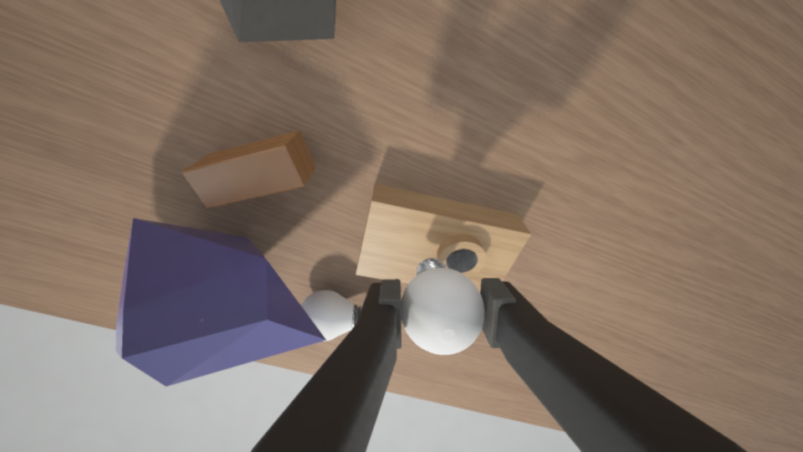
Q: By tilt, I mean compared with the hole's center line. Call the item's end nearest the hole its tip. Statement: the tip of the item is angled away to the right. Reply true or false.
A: false

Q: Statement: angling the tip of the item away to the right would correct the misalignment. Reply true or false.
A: true

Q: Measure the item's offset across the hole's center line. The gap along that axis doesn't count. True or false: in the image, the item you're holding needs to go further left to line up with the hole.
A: False

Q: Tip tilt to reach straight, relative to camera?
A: 18° toward the camera.
